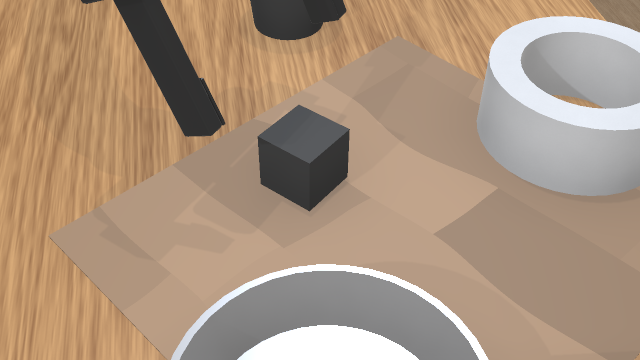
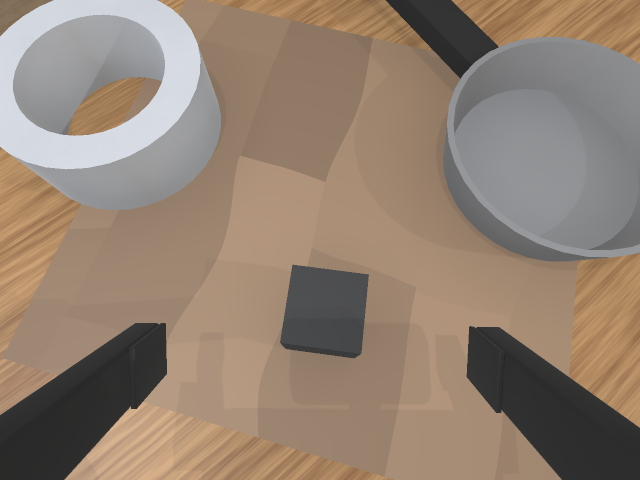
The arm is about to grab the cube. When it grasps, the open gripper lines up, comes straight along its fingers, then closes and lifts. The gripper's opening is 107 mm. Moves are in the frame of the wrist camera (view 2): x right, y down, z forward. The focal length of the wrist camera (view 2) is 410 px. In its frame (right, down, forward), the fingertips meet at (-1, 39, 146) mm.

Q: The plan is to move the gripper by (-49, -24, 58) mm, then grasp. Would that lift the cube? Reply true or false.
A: false

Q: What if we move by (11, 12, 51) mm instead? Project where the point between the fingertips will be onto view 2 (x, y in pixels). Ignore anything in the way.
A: (339, 345)

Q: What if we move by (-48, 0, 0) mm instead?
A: (181, 349)

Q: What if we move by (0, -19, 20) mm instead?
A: (317, 290)

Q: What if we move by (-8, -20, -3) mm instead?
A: (295, 296)

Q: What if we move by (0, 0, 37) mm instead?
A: (317, 327)

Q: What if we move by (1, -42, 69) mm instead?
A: (320, 235)

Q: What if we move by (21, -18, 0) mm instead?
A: (375, 300)
